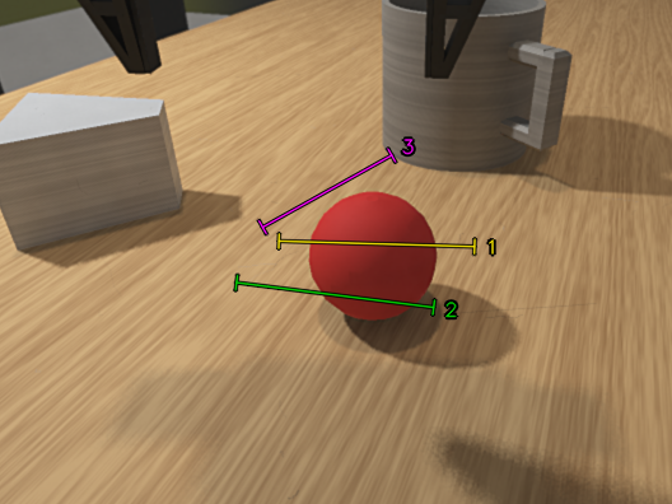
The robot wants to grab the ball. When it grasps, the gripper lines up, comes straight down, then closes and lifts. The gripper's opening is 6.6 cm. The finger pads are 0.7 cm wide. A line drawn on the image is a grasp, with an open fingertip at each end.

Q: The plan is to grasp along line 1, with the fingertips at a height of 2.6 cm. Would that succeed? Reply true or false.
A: true
